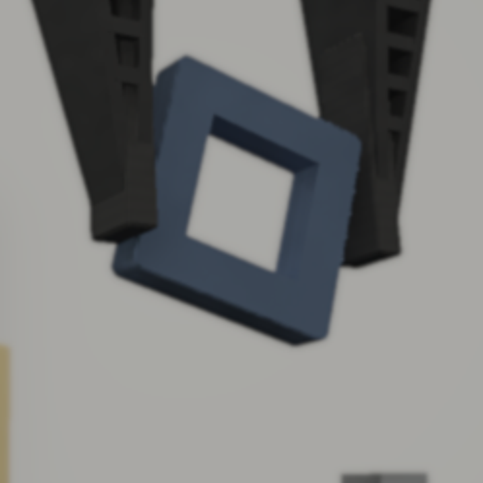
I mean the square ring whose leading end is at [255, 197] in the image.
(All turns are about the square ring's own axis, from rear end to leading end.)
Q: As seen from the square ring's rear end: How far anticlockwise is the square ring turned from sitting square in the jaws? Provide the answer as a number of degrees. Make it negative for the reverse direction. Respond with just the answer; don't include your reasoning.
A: 16
